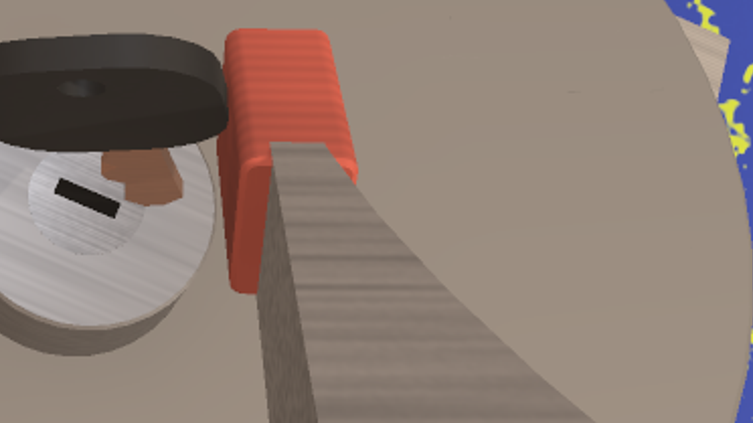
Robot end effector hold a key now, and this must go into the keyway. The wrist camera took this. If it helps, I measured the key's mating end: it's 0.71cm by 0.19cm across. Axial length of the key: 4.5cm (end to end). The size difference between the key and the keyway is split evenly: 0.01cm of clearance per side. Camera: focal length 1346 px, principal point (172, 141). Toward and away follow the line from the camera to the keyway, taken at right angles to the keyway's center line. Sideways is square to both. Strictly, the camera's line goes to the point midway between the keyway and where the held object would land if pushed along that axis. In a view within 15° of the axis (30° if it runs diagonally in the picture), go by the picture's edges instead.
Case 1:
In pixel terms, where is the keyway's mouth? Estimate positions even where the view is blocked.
(87, 198)

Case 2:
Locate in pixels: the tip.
(154, 197)

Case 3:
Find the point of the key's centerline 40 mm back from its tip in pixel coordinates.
(83, 73)

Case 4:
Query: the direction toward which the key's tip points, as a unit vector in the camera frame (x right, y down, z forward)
[0.13, 0.29, 0.95]

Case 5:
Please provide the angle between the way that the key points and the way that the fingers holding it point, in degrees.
57 degrees

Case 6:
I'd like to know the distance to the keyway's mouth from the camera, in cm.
14.9 cm

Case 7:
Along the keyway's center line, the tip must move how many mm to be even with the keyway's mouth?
2 mm

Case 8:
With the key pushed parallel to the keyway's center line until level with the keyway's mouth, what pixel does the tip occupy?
(150, 203)

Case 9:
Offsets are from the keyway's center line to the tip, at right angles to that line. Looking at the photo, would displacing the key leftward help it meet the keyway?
Yes

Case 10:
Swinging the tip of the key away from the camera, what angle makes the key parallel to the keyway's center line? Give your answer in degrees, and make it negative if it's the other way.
-12

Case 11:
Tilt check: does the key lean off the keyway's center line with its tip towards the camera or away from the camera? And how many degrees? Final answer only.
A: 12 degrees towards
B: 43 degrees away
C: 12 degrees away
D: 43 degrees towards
C

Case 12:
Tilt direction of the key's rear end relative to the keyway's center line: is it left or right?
Left

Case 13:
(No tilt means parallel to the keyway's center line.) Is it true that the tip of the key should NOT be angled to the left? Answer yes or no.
no

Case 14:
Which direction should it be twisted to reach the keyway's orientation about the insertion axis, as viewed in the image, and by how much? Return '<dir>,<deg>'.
clockwise,21

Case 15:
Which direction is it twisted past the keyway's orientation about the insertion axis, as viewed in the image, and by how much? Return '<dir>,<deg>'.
counterclockwise,21
